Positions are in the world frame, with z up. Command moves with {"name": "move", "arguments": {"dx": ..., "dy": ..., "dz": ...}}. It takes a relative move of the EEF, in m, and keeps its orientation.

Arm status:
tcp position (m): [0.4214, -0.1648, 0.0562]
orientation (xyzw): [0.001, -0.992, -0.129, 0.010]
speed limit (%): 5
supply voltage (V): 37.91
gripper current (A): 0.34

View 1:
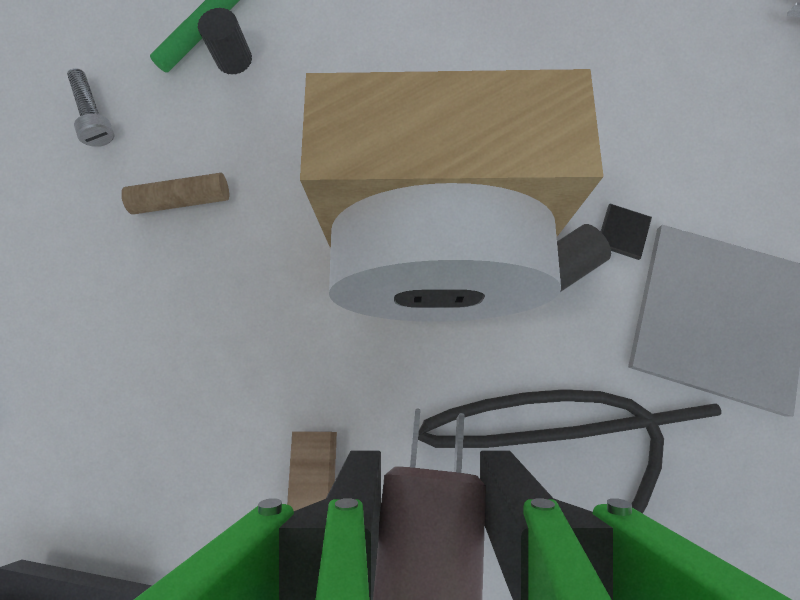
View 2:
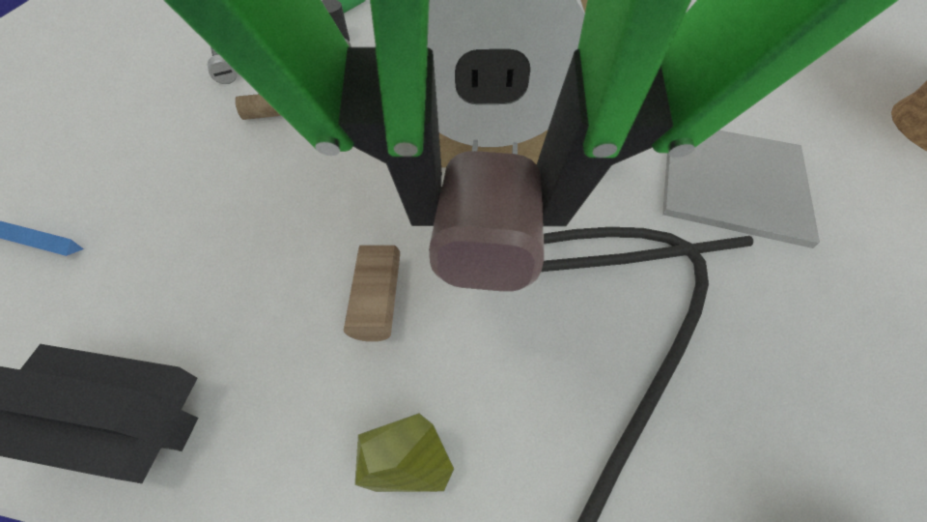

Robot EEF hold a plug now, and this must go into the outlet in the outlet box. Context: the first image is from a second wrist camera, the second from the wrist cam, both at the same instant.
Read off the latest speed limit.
5%
